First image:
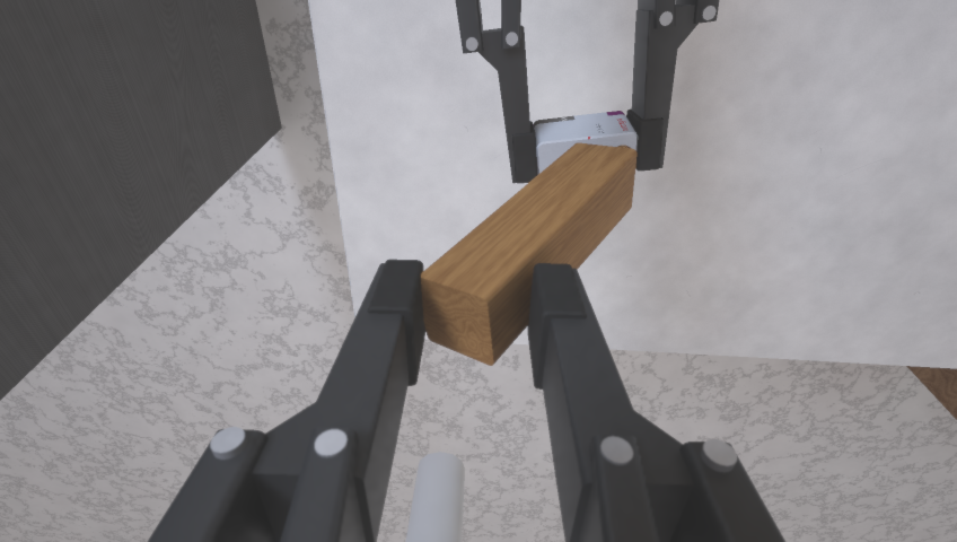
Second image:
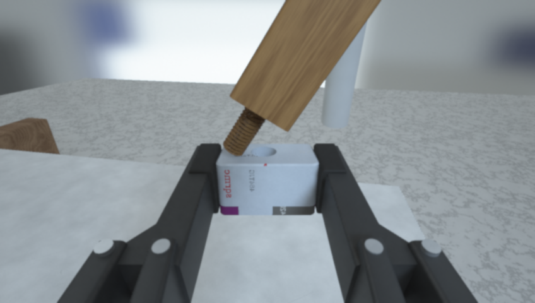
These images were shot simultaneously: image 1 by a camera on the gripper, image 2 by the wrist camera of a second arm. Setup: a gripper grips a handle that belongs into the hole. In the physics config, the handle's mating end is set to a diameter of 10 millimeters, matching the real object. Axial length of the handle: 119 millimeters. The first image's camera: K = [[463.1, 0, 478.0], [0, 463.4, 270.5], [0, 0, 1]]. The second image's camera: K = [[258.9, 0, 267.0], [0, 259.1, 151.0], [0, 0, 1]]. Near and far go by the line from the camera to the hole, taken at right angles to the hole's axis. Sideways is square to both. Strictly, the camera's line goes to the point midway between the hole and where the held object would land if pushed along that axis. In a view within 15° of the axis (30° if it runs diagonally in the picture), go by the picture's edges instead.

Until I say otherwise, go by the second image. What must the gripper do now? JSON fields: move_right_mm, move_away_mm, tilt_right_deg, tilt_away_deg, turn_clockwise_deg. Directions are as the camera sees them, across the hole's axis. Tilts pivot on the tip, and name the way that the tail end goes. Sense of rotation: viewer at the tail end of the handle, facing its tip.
{"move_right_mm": 13.3, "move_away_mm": 4.0, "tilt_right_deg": -32, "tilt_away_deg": 9, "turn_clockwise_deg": 0}
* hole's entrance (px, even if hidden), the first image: [590, 166]
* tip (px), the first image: [623, 156]
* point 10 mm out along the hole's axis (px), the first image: [594, 177]
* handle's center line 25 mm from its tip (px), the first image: [600, 178]
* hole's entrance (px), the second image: [263, 151]
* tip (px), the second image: [232, 148]
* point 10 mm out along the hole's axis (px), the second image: [263, 130]
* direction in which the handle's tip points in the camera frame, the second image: [-0.53, 0.74, 0.41]
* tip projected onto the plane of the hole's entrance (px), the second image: [233, 155]
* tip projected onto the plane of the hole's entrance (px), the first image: [621, 152]
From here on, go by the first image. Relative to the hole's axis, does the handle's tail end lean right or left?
left
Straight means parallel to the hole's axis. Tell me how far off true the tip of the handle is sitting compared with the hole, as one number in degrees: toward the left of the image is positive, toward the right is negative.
-27°
